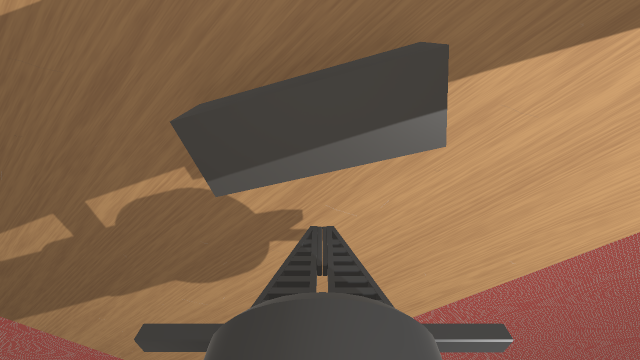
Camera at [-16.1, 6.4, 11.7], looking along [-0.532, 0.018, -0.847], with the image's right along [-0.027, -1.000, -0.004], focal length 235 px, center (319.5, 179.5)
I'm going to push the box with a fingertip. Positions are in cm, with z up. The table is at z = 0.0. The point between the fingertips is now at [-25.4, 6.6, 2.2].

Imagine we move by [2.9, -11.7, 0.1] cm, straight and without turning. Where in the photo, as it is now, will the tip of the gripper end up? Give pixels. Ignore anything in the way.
[566, 185]

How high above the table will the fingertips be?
2.3 cm

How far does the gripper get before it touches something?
All the way

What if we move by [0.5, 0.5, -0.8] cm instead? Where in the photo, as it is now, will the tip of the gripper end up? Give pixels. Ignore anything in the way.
[312, 216]

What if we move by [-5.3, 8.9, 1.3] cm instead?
[183, 309]
